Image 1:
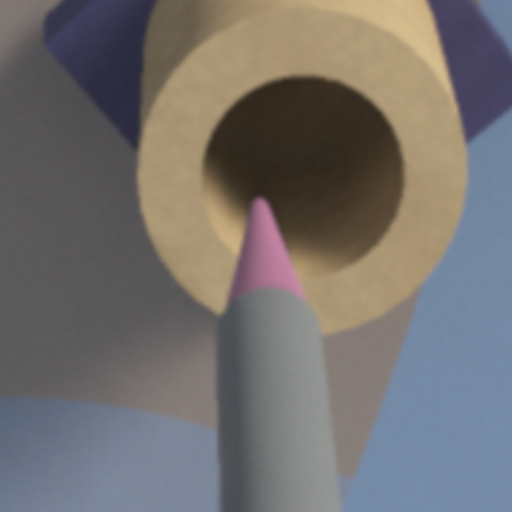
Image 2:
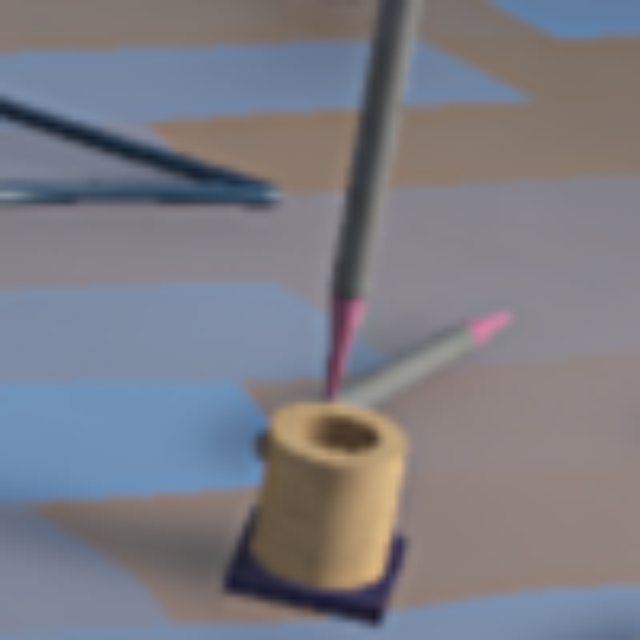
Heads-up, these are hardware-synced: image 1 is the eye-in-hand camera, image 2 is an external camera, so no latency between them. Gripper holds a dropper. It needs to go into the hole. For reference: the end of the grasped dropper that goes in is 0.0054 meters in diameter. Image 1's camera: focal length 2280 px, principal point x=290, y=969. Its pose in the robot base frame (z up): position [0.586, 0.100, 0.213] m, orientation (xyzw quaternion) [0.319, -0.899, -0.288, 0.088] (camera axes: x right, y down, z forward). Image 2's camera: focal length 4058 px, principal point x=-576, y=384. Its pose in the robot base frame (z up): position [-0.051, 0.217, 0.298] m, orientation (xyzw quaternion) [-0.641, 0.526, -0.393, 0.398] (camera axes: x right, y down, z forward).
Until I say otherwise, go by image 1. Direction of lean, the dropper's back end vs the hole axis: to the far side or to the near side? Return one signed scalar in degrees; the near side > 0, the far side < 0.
0
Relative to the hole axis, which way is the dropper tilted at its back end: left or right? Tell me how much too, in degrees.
0°
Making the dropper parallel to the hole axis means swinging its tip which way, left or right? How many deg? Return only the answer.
0°
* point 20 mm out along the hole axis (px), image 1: x=315, y=304
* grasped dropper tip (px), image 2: x=329, y=401
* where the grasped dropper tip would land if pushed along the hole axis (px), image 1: x=257, y=182
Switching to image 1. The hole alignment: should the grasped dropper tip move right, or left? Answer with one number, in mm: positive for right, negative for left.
3.0
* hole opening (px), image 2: x=338, y=433
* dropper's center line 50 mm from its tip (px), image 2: x=380, y=113
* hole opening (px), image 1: x=302, y=179
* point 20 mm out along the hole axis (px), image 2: x=358, y=320
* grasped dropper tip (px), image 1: x=259, y=207
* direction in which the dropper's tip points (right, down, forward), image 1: [-0.04, -0.63, 0.77]
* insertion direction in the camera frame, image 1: [-0.03, -0.63, 0.77]
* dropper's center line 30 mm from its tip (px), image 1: x=273, y=416
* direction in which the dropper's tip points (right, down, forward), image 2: [-0.05, 0.89, 0.46]
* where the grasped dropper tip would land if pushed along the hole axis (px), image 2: x=325, y=425
